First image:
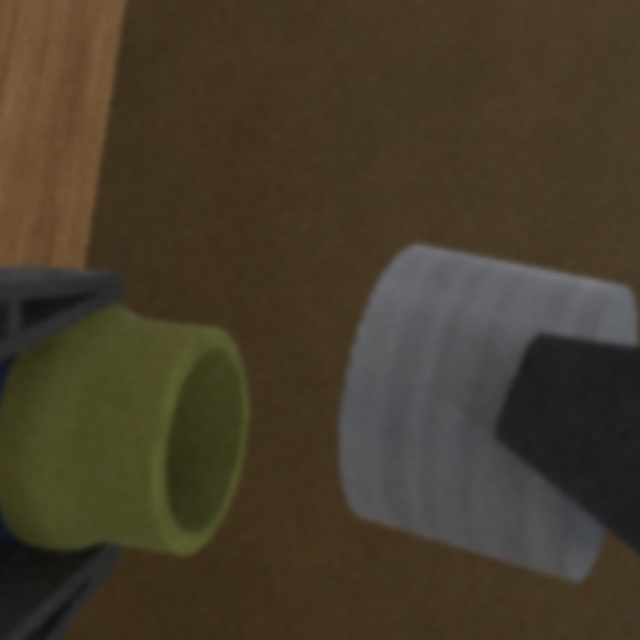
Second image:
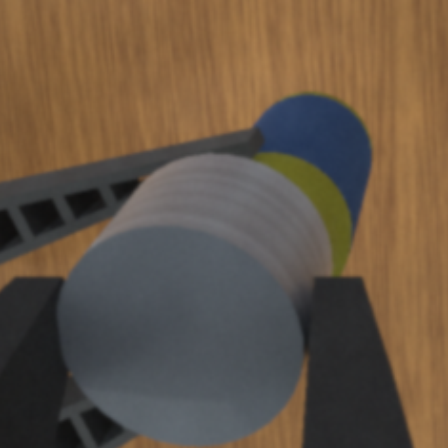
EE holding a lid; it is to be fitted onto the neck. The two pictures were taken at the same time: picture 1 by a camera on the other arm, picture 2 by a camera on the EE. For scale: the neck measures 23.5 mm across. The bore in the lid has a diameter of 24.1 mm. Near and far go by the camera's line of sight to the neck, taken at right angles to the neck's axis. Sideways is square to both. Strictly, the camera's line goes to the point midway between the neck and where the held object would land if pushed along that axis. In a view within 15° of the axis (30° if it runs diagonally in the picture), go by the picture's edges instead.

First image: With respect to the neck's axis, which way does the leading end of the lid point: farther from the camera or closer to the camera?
farther
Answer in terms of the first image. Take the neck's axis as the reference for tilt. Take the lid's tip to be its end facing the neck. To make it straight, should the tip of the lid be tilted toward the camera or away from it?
The tip should be tilted 3° toward the camera.
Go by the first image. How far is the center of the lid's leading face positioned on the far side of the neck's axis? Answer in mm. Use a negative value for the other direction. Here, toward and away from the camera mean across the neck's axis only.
0.5
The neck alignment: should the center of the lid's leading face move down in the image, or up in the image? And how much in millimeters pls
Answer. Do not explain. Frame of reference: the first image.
down, 8.7 mm
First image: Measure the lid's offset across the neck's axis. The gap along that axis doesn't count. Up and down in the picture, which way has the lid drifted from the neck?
Up
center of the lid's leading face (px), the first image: [394, 378]
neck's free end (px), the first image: [206, 439]
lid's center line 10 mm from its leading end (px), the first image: [484, 400]
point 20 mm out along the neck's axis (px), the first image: [382, 464]
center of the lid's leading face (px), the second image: [225, 255]
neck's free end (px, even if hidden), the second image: [254, 266]
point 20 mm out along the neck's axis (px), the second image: [228, 316]
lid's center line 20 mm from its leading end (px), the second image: [184, 331]
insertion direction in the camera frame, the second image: [0.08, -0.30, 0.95]
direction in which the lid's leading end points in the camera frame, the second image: [0.13, -0.41, 0.90]
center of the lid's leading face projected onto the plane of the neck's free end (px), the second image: [251, 211]
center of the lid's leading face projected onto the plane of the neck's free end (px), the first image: [220, 357]
